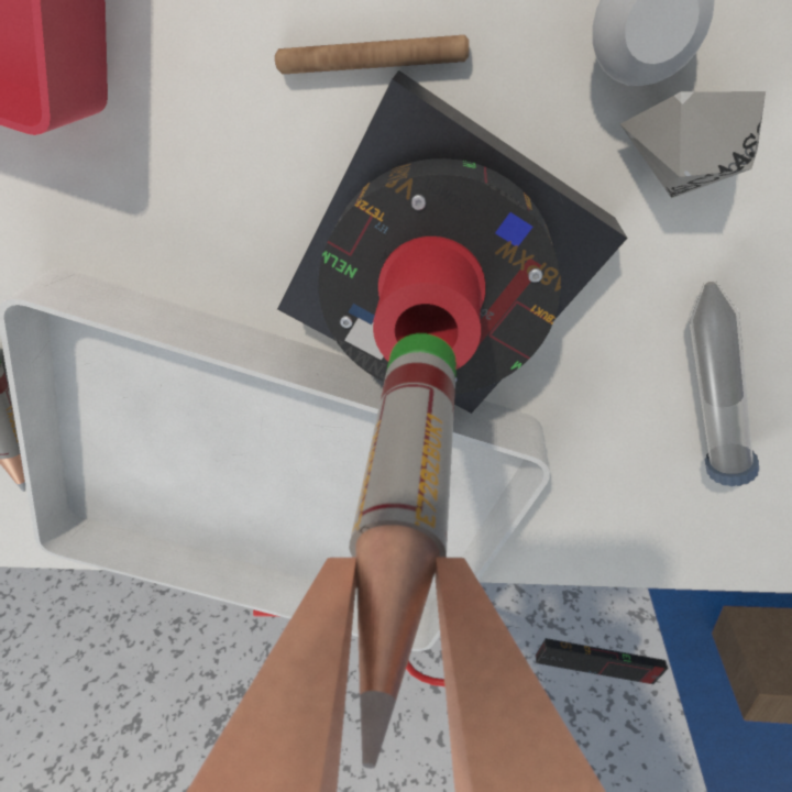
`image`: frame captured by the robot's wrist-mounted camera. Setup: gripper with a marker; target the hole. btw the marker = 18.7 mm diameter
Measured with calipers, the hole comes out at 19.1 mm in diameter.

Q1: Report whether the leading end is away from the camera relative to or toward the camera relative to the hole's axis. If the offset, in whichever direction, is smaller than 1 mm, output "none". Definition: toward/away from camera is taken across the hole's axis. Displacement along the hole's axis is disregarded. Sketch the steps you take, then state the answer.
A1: Leading end at [423, 360], hole at [426, 332]
Gap along the axis ≈ 12.9 mm
Pushed straight in, it lands at [425, 336]
Its miss has a component of 4.3 px away from the camera
Scale that way ≈ 2.89 px/mm
Offset = 4.3 / 2.89 = 1.5 mm
=> Away

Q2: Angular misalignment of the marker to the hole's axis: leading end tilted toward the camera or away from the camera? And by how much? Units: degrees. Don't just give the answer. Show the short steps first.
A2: Leading end at [423, 360]
50 mm back along its center line: [405, 494]
If it were straight, that would be at [407, 491]
The difference has a component of 3.3 px away from the camera
At about 3.28 px/mm, that's 3.3 / 3.28 = 1.0 mm
Its back end leans asin(1.0 / 50) = 1° that way, so its leading end points toward the camera
=> Toward, 1°
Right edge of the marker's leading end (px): [452, 363]
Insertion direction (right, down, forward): [0.11, -0.60, 0.79]
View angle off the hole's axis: 31°
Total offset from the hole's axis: 1.5 mm
